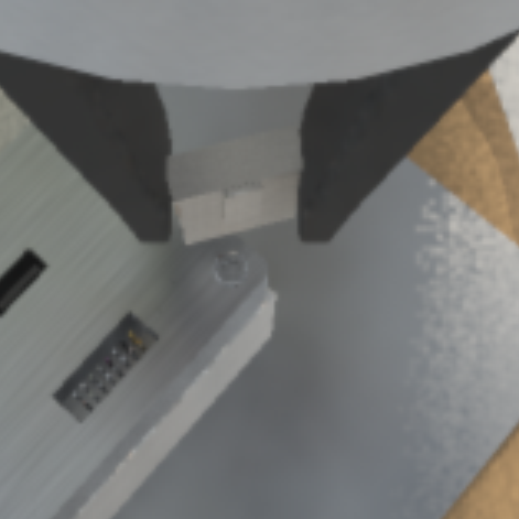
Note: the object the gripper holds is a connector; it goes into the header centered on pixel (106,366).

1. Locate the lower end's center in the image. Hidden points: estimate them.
[235, 213]
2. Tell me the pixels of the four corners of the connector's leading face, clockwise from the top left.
[176, 209], [283, 182], [294, 217], [185, 245]
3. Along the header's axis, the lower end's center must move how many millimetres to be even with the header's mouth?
Can't tell exactly from nearly end-on: roughly 0 to 13 mm. A side view would settle it.
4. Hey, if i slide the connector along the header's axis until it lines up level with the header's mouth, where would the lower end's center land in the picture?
[235, 226]
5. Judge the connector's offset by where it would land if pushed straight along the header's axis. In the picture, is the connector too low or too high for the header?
It's too high in the picture.
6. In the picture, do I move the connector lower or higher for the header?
Move it lower in the picture.
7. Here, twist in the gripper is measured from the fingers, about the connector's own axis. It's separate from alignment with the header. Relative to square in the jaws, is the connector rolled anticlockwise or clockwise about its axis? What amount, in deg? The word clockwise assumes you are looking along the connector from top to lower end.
14.9 deg anticlockwise
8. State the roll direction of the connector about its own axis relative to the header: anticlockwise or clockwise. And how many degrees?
33.7 deg clockwise
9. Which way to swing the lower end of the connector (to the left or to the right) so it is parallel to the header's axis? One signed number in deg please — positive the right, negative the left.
0.7
